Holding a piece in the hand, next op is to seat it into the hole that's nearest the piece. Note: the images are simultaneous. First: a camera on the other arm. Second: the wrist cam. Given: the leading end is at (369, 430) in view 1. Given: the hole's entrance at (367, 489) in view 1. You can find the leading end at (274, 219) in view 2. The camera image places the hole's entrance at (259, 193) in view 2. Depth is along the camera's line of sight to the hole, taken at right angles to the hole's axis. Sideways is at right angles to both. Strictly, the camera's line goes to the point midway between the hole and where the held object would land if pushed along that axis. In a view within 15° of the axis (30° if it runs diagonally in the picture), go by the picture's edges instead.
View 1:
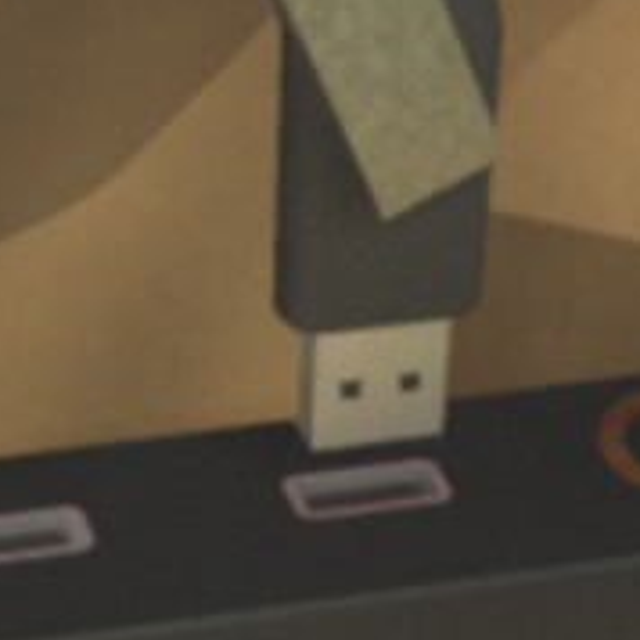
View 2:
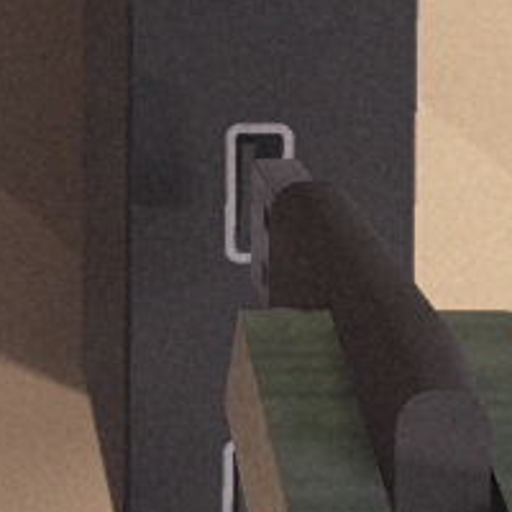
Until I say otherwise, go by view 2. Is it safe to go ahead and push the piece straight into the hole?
Yes. It's lined up and straight, so guide it straight in.
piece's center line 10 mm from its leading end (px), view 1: (375, 327)
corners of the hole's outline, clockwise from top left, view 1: (292, 483), (425, 465), (441, 495), (308, 513)
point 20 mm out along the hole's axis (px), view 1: (379, 285)
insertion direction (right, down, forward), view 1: [-0.03, 0.72, 0.70]
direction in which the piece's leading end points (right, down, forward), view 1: [-0.03, 0.72, 0.70]
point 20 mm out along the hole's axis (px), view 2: (316, 288)
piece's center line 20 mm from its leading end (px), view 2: (337, 325)
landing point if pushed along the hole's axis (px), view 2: (258, 194)
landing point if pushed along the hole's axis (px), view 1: (365, 489)
